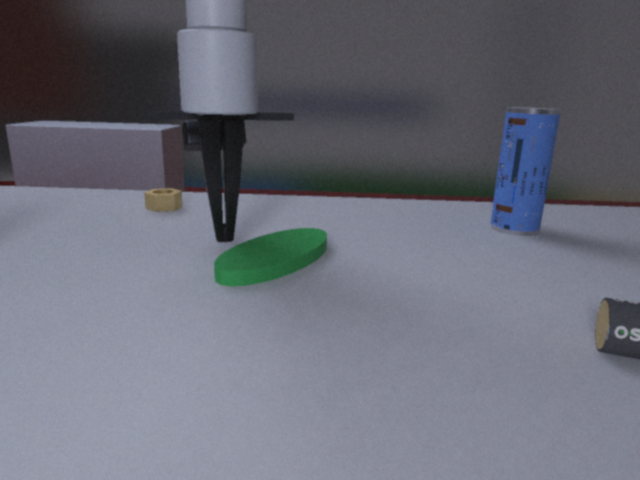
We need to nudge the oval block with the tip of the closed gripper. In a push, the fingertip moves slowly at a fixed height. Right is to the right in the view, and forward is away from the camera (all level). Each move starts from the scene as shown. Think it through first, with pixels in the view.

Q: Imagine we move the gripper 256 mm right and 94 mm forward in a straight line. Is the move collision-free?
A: Path of the gripper's tip: (224, 240) to (465, 221)
Height above the table: 8 mm to 8 mm
After 30 mm, a finger hits the oval block at (264, 234).
Answer: No.

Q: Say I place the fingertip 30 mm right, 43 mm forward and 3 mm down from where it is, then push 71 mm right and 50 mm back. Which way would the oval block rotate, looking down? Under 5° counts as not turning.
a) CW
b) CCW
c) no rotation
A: Center of mass: (276, 253)
Path: (262, 231) to (332, 248)
Looking along the push, its line passes 45 mm left of the center of mass.
Pushing on the left turns it clockwise.
Answer: a

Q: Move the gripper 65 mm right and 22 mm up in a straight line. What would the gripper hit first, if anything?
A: Path of the gripper's tip: (224, 240) to (293, 220)
Height above the table: 8 mm to 30 mm
Nothing is in the way.
Answer: Nothing

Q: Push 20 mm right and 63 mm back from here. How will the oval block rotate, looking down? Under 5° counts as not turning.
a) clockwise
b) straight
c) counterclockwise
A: Center of mass: (276, 253)
Path: (224, 240) to (234, 264)
Looking along the push, its line passes 41 mm right of the center of mass.
Pushing on the right turns it counterclockwise.
Answer: c

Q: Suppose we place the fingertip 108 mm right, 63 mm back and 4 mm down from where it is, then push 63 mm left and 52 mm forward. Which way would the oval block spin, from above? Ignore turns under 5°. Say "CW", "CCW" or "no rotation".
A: Center of mass: (276, 253)
Path: (341, 271) to (270, 249)
Looking along the push, its line passes 8 mm right of the center of mass.
Pushing on the right turns it counterclockwise.
Answer: CCW

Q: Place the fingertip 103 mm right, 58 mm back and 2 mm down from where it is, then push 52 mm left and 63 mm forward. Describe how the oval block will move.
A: Center of mass: (276, 253)
Path: (334, 267) to (278, 242)
Looking along the push, its line passes 20 mm right of the center of mass.
Pushing on the right turns it counterclockwise.
Answer: It slides, and turns counterclockwise by about 40° (seen from above).
